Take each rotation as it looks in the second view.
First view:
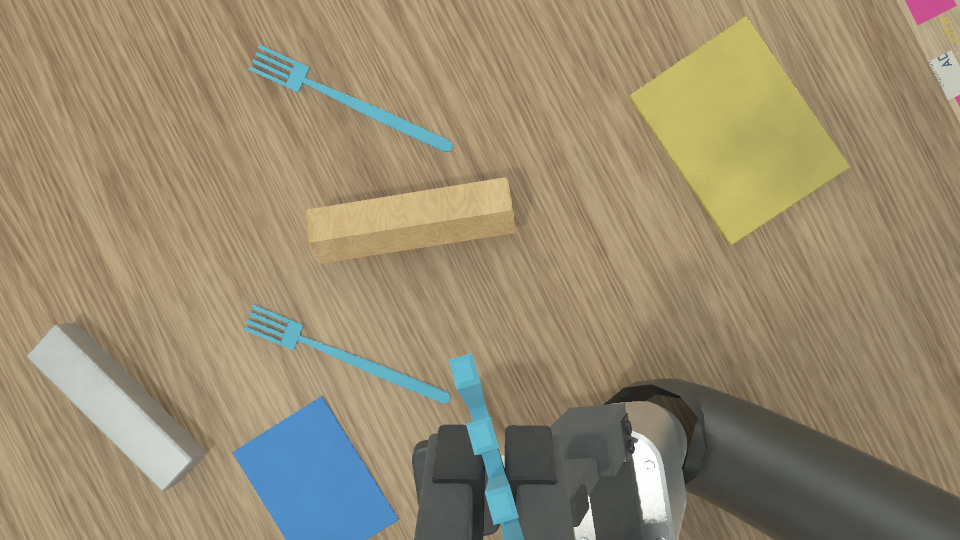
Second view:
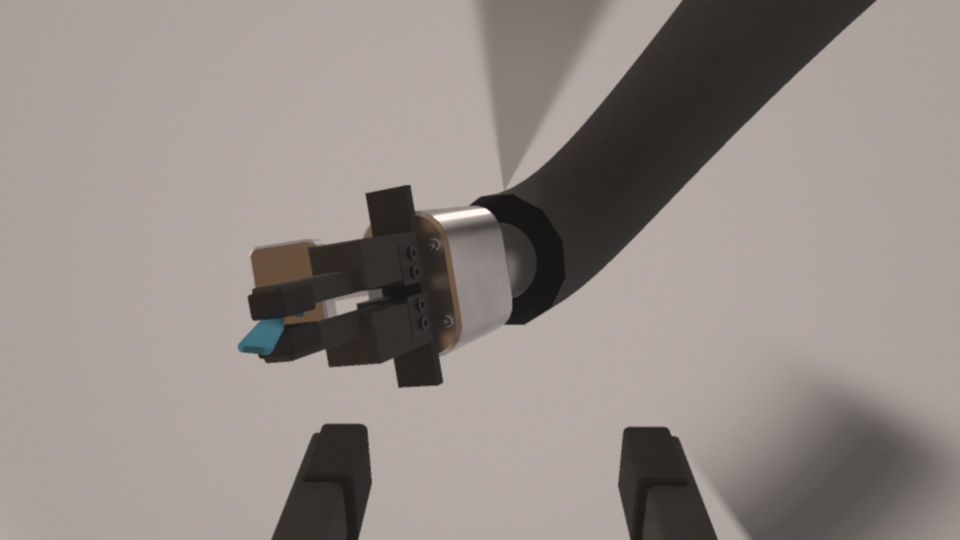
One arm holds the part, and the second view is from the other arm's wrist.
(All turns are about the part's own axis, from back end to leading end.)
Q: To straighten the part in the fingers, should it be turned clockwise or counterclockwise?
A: counterclockwise
